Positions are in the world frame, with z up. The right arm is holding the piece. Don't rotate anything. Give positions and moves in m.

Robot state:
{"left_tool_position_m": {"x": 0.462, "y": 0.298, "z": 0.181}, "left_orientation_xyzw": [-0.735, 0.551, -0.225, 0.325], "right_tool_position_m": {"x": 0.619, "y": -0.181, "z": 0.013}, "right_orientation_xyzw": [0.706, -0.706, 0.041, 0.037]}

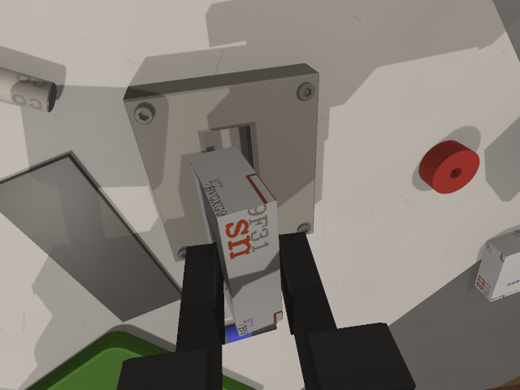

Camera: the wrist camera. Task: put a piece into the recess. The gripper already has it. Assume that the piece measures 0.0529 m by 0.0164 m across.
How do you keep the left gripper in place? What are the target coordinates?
{"x": 0.462, "y": 0.298, "z": 0.181}
